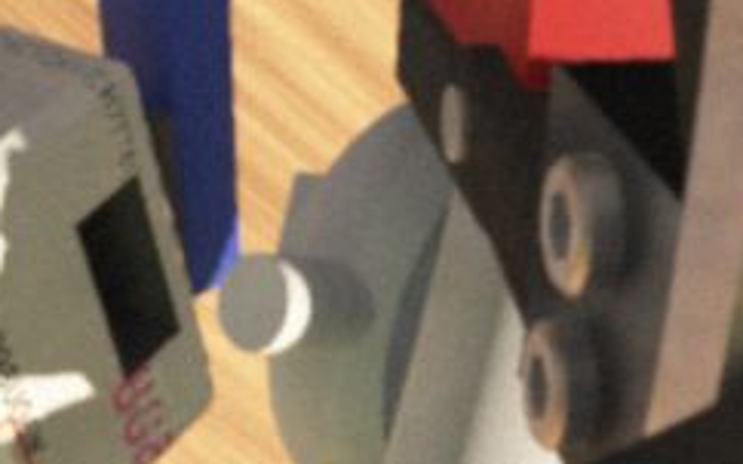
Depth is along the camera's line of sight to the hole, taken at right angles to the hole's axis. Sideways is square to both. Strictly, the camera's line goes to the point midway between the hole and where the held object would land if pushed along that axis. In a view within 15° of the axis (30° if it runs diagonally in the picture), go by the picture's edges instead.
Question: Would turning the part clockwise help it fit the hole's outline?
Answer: No.
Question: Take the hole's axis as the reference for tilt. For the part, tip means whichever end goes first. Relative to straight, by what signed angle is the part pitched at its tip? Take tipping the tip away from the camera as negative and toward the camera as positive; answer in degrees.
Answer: -9.0°
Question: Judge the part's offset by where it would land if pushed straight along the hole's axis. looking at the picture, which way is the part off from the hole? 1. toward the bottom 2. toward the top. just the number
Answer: 2
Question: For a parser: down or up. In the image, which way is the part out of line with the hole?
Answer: up
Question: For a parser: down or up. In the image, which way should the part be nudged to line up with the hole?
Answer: down
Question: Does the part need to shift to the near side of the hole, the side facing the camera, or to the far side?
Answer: near
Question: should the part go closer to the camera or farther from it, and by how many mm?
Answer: closer to the camera, 12 mm
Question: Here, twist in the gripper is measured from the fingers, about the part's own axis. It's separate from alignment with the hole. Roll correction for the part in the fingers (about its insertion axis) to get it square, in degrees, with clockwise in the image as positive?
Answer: -21.9°
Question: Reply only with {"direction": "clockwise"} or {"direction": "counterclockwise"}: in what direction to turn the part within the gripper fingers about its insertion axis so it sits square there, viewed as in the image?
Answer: {"direction": "counterclockwise"}
